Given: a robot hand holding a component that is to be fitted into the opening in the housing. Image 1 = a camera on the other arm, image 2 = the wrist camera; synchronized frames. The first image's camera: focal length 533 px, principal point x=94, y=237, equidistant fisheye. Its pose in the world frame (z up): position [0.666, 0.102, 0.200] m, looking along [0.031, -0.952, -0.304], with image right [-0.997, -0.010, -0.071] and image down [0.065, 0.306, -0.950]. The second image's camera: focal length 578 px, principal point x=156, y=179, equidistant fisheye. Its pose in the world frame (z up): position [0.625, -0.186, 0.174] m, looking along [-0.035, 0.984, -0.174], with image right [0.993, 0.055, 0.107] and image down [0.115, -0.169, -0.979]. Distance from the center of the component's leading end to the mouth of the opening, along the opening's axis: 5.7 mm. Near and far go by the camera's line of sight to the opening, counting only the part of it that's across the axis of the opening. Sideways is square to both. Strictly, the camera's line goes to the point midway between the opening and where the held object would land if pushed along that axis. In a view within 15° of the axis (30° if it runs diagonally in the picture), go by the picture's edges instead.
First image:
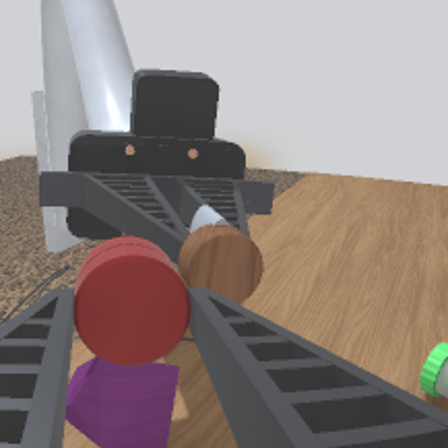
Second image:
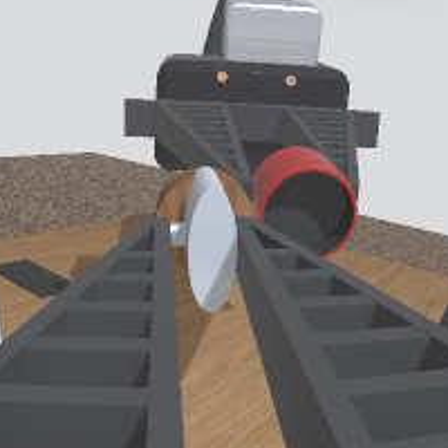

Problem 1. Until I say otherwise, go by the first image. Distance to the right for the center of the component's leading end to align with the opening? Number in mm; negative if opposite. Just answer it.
-26.6
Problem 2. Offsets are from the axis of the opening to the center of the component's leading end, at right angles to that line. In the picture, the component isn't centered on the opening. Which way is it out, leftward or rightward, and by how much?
Rightward, 26.6 mm
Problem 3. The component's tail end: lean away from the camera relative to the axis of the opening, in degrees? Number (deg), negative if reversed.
-5
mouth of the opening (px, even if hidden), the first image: x=126, y=285
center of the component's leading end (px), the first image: x=226, y=272
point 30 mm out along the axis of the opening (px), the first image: x=121, y=260
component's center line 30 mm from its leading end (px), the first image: x=202, y=244
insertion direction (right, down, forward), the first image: [0.00, 0.19, -0.98]
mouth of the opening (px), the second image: x=309, y=216
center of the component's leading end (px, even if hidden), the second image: x=202, y=211
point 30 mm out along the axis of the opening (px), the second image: x=335, y=262
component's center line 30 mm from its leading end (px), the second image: x=212, y=251
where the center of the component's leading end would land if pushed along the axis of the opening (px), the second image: x=201, y=204
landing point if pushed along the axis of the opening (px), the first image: x=231, y=277
